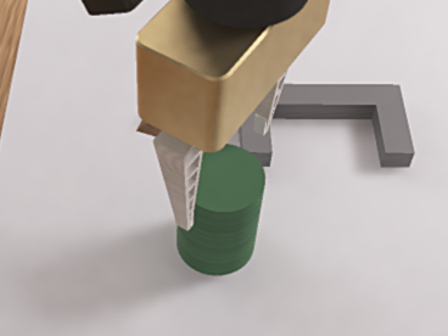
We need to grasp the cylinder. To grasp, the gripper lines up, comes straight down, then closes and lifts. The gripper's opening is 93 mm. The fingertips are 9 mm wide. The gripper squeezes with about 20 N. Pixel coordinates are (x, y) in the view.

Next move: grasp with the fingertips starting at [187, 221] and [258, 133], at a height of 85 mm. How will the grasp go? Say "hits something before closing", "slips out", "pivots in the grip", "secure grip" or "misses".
misses
